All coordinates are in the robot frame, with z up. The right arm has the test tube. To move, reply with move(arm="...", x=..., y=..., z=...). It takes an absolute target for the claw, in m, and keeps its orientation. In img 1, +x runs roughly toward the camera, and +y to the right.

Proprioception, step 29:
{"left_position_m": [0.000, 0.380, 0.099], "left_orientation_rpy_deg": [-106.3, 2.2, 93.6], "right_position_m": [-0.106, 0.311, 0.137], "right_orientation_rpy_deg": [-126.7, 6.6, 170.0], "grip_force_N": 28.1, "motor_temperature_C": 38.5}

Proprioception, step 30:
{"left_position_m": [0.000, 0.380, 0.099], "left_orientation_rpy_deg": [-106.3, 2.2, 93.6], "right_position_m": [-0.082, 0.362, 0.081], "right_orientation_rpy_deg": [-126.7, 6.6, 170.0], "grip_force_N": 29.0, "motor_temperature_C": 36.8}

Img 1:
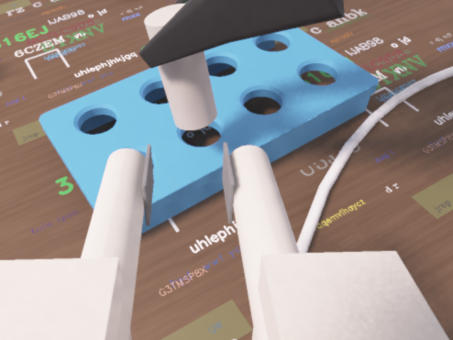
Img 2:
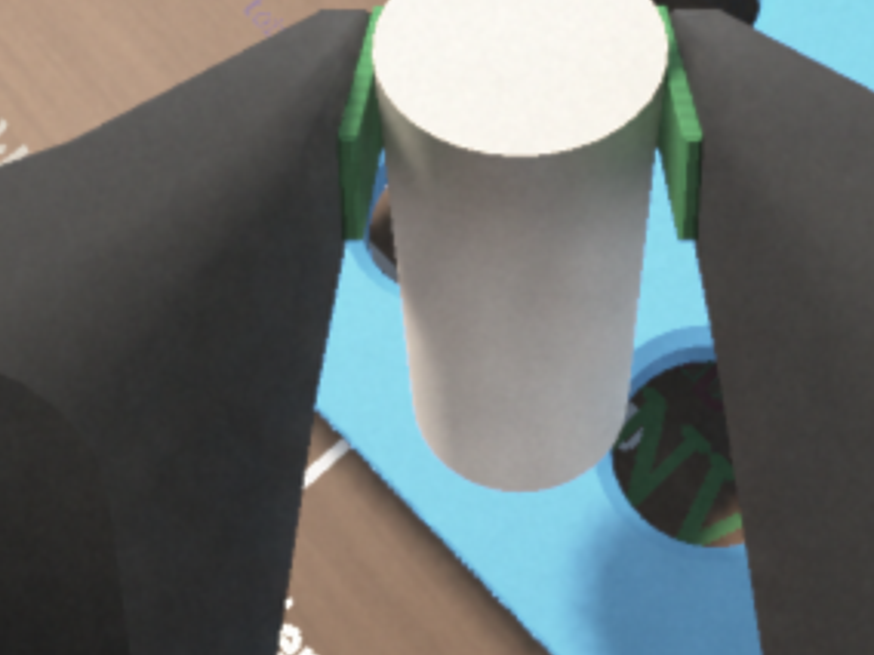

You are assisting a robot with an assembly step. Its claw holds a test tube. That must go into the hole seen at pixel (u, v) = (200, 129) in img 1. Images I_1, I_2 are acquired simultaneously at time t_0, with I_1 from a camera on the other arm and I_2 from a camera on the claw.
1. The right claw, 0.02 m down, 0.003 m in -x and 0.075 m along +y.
move(arm="right", x=-0.085, y=0.437, z=0.061)
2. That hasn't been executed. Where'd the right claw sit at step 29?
[-0.106, 0.311, 0.137]
